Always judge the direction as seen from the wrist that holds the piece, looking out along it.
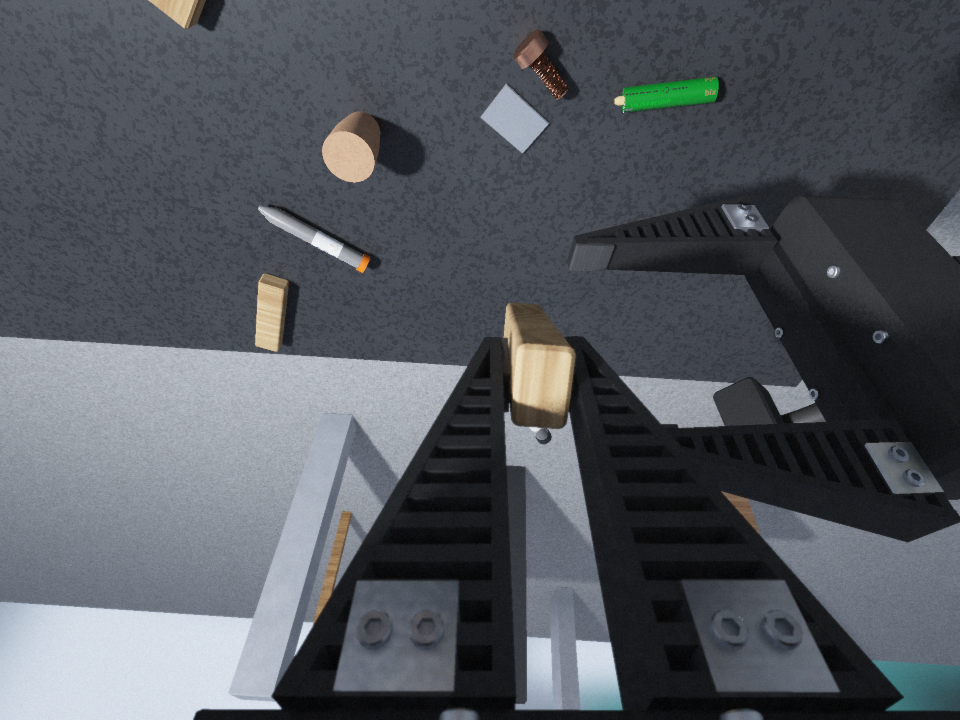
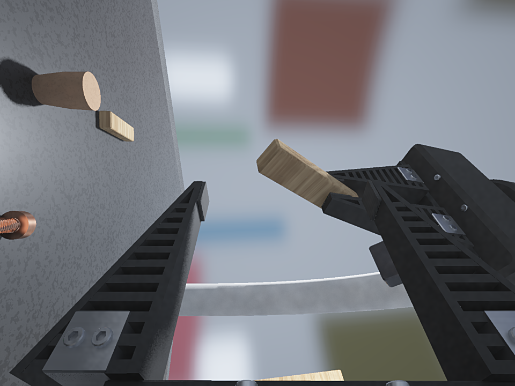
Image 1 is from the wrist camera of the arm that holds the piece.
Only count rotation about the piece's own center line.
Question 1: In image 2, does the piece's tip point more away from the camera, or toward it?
Toward
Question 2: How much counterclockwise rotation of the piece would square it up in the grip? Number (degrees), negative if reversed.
5
